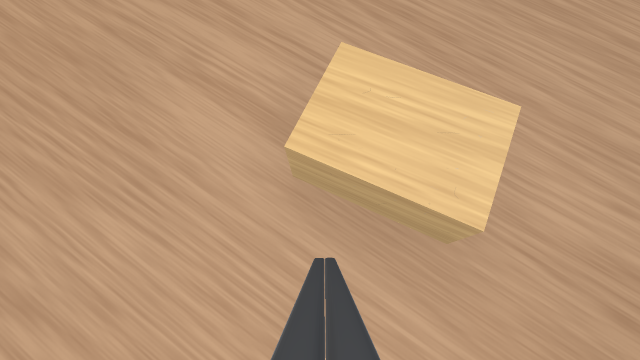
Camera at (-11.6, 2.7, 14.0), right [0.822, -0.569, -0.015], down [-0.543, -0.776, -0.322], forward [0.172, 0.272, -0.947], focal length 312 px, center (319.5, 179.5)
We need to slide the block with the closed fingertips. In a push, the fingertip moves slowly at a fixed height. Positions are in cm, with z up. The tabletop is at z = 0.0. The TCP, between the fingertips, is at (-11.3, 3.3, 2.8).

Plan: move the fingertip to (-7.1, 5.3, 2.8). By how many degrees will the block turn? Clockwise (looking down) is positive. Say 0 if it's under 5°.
0
